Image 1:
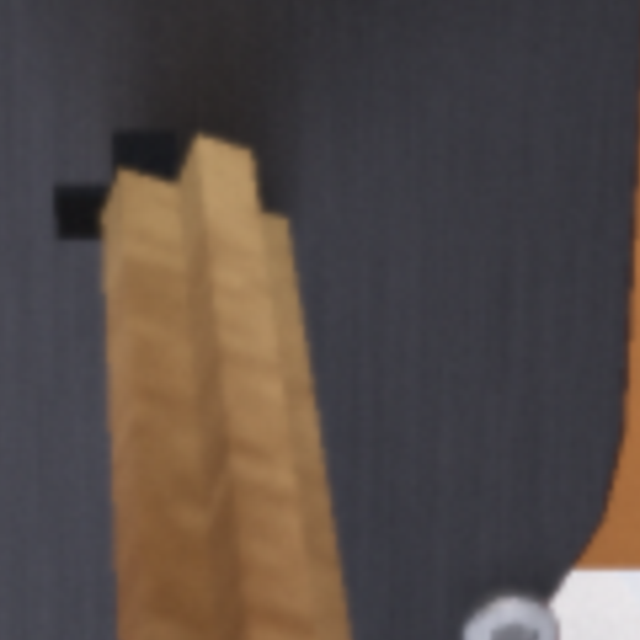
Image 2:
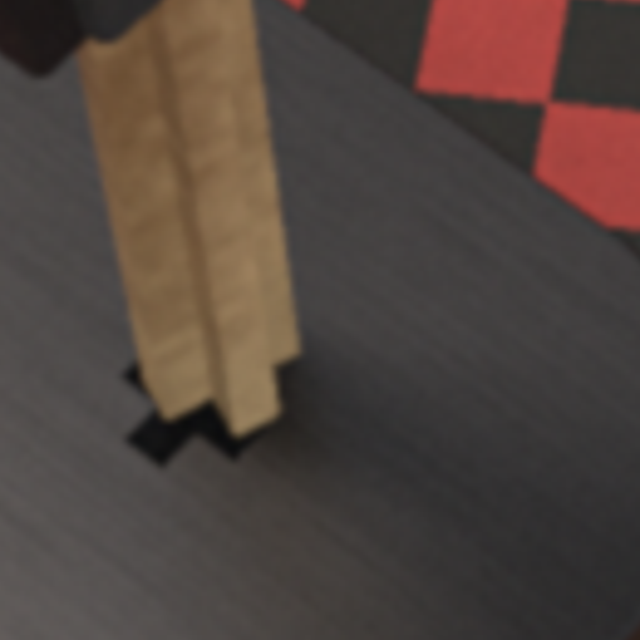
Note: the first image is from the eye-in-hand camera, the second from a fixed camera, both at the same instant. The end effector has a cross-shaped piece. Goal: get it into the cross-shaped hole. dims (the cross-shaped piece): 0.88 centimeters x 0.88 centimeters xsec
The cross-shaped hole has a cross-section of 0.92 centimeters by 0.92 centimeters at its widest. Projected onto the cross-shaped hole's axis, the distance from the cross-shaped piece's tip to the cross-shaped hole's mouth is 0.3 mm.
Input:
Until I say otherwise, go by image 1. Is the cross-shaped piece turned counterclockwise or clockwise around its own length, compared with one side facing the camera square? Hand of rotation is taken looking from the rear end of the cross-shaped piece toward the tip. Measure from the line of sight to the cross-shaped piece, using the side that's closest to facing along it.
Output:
Clockwise
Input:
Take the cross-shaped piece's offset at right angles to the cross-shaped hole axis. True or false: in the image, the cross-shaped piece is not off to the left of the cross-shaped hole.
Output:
True
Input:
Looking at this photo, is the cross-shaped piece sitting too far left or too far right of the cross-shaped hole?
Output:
It's sitting too far right.
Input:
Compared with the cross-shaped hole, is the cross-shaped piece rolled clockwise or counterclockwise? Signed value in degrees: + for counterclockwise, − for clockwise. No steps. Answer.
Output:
-19.4
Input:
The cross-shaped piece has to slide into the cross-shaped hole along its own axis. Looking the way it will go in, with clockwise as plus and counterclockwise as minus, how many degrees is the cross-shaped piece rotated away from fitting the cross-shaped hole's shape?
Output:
+19.4°
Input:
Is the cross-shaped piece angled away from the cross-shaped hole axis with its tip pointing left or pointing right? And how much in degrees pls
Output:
Left, 0.2°
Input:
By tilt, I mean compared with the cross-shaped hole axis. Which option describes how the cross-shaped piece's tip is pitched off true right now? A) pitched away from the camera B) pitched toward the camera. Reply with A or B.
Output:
B
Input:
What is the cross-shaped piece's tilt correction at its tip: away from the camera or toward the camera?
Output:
The tip needs 2.5° away from the camera.
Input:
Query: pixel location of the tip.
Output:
[193, 215]
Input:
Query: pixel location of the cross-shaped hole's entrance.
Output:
[144, 212]
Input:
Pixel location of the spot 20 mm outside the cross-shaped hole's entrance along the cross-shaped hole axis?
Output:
[154, 394]
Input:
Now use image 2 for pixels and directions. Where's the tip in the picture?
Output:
[222, 369]
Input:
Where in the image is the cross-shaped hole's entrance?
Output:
[194, 401]
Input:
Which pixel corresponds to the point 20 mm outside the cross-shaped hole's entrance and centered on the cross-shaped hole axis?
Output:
[151, 229]
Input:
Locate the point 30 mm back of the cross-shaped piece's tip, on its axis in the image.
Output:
[177, 110]
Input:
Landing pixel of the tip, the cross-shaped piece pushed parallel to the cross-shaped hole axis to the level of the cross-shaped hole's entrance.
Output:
[223, 372]
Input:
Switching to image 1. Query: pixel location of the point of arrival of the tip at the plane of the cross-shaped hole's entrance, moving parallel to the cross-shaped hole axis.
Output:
[193, 212]
